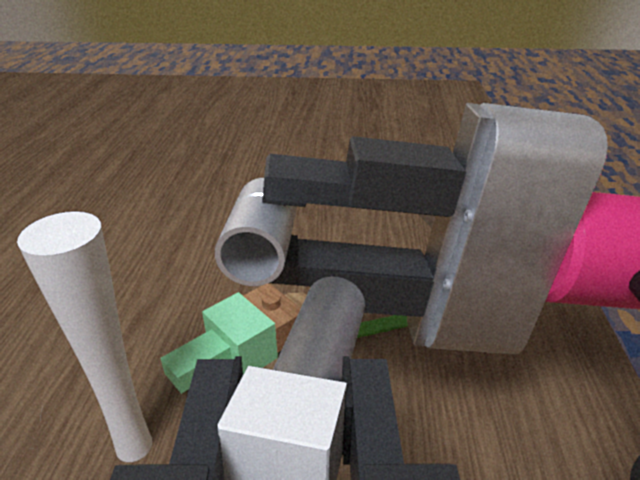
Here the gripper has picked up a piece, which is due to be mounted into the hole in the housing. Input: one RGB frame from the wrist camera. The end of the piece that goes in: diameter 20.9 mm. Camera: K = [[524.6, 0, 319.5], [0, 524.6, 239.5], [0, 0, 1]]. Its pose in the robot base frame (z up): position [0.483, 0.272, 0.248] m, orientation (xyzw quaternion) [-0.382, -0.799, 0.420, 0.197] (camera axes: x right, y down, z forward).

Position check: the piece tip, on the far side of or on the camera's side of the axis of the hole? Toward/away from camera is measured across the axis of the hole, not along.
Far side

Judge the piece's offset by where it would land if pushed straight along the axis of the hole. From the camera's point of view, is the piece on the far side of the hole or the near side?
The far side

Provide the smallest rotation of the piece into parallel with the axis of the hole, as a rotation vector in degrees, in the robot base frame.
[-3, 3, 9]
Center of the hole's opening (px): (249, 257)
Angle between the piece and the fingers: 14 deg

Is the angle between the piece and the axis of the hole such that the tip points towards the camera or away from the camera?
Away

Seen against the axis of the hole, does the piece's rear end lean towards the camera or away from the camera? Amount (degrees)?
2 deg towards
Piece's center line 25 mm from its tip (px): (320, 345)
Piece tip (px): (335, 301)

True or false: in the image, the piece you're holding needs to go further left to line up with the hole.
True

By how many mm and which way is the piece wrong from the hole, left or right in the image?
34.2 mm right

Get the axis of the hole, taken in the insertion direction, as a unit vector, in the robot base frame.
[-0.82, -0.57, -0.07]
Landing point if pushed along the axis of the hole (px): (337, 279)
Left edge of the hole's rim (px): (220, 251)

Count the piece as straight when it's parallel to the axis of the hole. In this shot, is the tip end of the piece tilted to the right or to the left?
It's tilted to the right.
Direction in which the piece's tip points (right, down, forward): [0.22, -0.44, 0.87]
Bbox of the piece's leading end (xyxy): [307, 276, 364, 326]

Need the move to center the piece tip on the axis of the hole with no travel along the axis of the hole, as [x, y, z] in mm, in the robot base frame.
[18.5, -27.6, 8.6]
